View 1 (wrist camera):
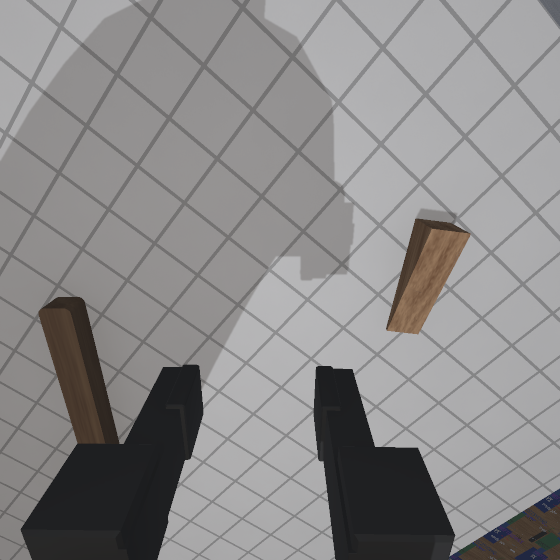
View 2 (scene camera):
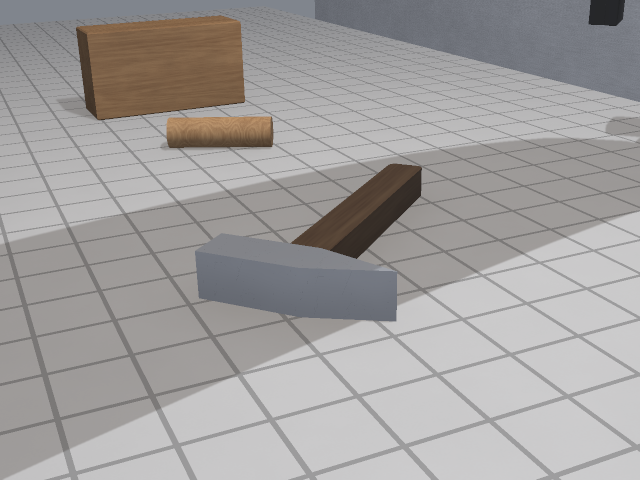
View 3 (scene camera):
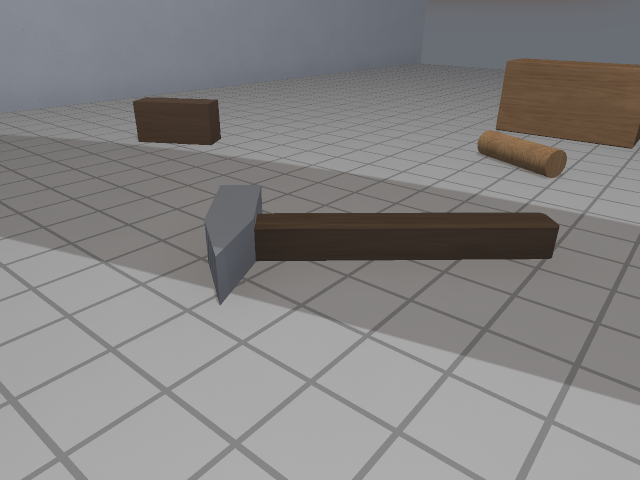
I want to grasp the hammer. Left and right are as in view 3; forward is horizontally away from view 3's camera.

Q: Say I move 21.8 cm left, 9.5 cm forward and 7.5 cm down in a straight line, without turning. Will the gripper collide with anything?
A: No
